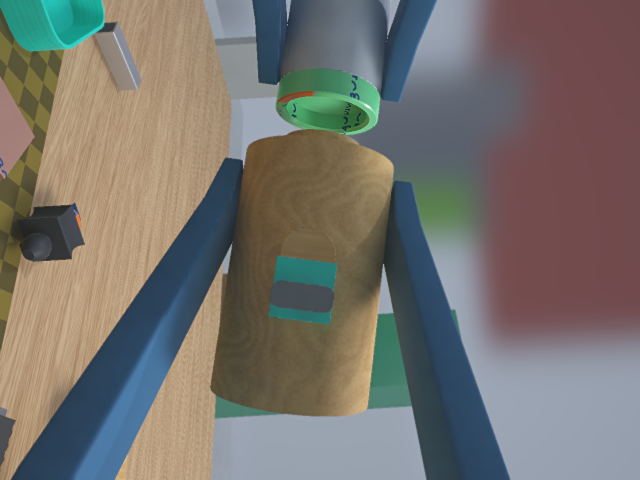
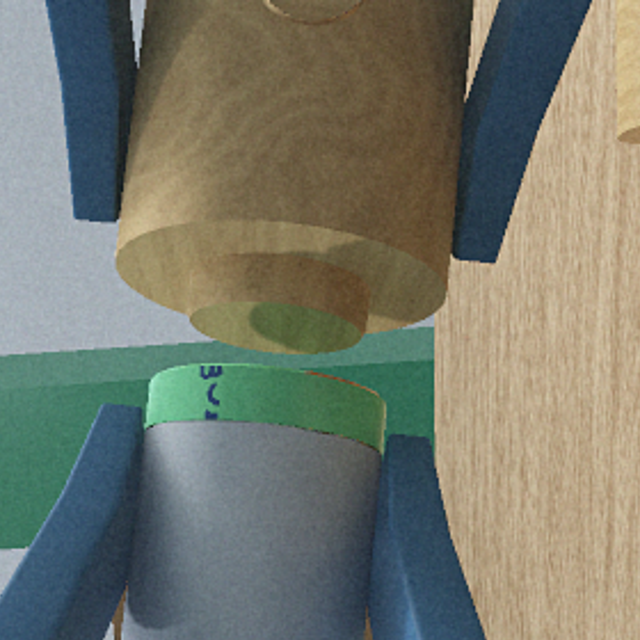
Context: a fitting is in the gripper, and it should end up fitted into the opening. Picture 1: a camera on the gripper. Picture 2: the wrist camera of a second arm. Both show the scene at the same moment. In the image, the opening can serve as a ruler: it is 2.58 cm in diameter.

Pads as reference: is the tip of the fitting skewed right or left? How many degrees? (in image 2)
0°
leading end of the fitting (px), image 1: (322, 143)
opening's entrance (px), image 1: (326, 116)
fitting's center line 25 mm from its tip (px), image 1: (312, 221)
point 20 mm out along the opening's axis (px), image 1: (318, 176)
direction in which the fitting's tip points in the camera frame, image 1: [0.13, -0.98, 0.13]
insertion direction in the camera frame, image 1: [0.13, -0.98, 0.13]
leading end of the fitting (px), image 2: (275, 329)
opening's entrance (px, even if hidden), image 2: (268, 394)
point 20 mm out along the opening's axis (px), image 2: (283, 255)
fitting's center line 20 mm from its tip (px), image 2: (290, 191)
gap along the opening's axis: 9 mm
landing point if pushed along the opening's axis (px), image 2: (268, 394)
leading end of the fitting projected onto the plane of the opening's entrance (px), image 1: (326, 116)
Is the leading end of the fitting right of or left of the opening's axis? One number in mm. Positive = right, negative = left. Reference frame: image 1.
0
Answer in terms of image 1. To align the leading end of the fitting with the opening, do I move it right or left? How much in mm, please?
0 mm
